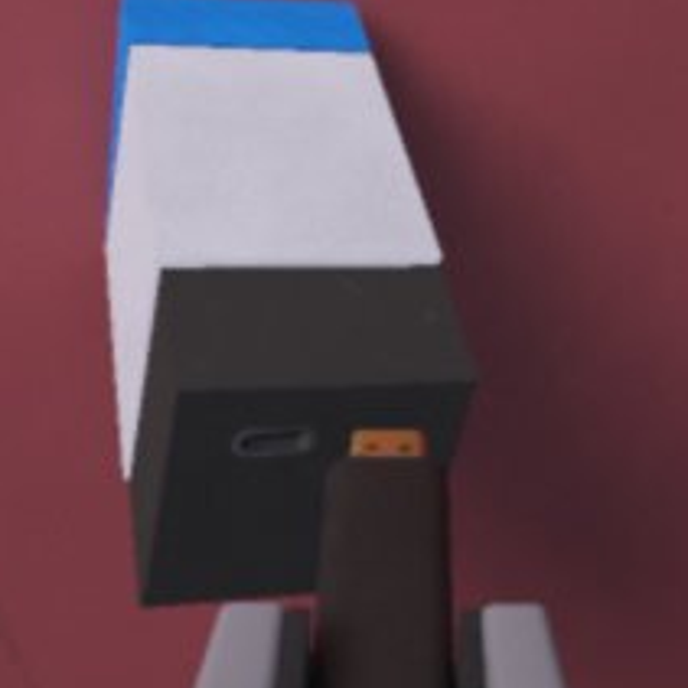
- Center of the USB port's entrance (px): (275, 441)
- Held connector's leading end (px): (388, 438)
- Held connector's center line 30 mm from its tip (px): (383, 638)
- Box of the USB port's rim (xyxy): [238, 431, 311, 451]
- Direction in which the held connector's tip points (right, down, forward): [-0.03, -0.35, 0.94]
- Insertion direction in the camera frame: [-0.24, -0.52, 0.82]
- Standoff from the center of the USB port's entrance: 10 mm
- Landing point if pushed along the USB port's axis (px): (370, 371)
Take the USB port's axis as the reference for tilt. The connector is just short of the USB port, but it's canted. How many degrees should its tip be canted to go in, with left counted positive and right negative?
+11°
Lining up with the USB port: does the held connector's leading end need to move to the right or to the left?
Left
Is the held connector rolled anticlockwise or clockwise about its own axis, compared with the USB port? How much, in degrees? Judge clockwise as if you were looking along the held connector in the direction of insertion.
Anticlockwise, 9°
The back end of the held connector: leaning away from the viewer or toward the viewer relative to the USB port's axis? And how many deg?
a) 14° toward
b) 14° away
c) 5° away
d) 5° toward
a
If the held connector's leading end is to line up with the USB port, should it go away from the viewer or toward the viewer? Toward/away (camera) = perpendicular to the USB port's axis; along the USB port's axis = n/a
Away
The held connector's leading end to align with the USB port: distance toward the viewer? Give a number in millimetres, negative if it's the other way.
-8
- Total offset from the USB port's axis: 15 mm
